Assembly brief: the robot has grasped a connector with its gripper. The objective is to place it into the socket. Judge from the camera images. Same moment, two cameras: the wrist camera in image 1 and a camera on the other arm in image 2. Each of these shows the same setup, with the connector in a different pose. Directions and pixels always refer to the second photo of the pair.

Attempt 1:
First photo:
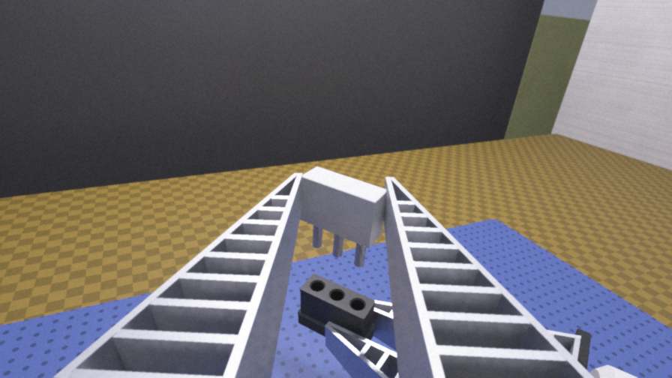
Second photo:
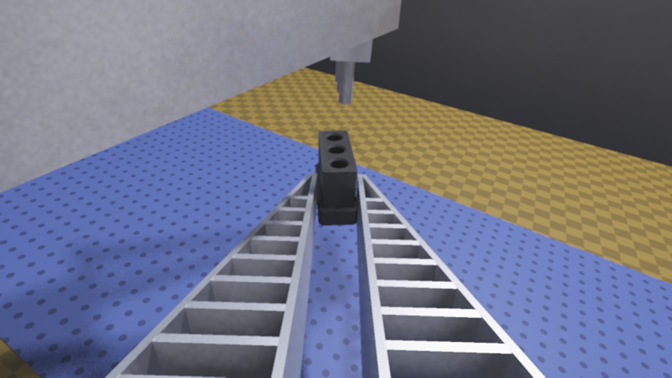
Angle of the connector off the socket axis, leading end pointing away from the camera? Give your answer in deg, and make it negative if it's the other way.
1

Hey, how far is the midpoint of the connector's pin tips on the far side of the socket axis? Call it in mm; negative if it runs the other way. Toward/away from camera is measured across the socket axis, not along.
2

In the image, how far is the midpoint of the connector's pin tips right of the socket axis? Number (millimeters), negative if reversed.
2

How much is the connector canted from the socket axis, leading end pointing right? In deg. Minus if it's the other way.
-2
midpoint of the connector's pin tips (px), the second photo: (342, 90)
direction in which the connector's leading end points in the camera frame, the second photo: [-0.07, 0.82, 0.56]

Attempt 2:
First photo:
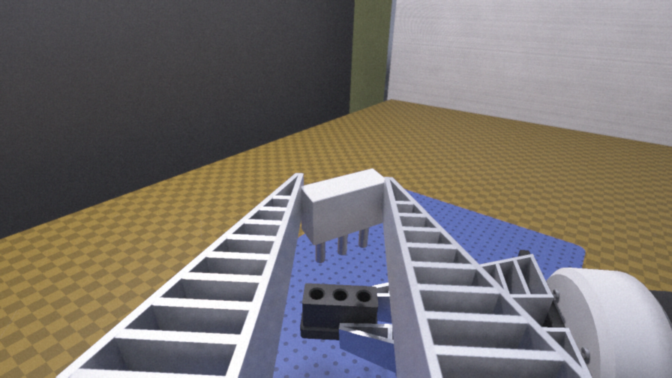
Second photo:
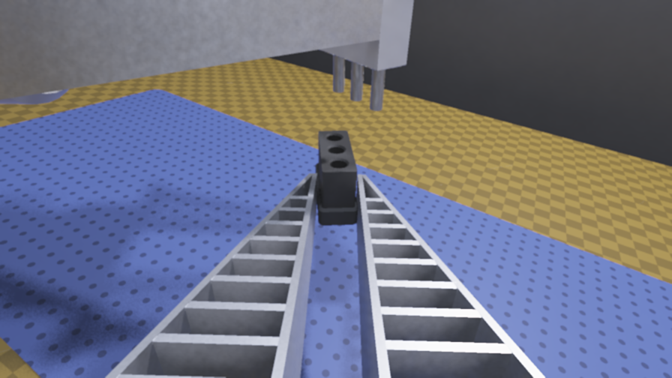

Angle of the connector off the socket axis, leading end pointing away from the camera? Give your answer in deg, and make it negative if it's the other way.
0

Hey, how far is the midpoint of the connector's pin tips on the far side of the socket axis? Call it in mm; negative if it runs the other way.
1

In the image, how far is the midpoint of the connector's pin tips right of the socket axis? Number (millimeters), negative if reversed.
7

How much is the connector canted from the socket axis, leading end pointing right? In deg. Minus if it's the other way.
1
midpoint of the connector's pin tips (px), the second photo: (356, 99)
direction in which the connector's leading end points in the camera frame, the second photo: [-0.01, 0.83, 0.55]
